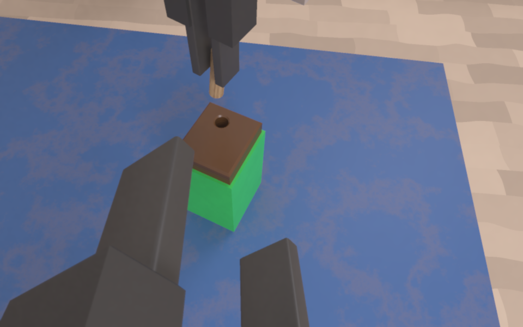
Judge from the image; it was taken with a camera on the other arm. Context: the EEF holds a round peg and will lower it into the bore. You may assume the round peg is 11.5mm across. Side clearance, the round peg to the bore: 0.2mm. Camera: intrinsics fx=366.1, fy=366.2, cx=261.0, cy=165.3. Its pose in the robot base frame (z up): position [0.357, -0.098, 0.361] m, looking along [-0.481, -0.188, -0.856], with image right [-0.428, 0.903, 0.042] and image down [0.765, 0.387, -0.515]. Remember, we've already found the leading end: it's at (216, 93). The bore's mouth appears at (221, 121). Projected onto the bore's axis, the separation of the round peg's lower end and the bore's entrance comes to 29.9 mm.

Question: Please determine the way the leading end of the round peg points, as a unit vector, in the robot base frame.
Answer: [0.01, -0.12, -0.99]
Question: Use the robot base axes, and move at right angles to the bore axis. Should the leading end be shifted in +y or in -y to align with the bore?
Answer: +y
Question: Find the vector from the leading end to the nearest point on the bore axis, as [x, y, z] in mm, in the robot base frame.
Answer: [3.1, 4.7, 0.0]
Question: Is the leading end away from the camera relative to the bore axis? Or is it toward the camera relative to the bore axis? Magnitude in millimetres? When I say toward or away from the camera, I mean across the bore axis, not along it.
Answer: away, 5 mm
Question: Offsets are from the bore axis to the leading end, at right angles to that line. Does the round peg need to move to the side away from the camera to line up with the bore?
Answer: No
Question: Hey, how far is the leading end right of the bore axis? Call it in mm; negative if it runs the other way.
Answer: -2
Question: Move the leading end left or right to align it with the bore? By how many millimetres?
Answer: right, 2 mm
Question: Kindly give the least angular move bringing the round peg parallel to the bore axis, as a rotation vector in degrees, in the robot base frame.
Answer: [7, 1, 0]
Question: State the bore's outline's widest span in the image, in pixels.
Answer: 14 px
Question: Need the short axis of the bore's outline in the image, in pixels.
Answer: 11 px
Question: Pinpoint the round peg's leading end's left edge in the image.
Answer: (209, 93)
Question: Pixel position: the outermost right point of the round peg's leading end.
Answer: (222, 93)
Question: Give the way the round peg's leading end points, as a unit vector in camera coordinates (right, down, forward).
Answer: [-0.15, 0.48, 0.87]
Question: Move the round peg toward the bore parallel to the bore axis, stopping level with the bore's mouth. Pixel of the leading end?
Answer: (218, 116)
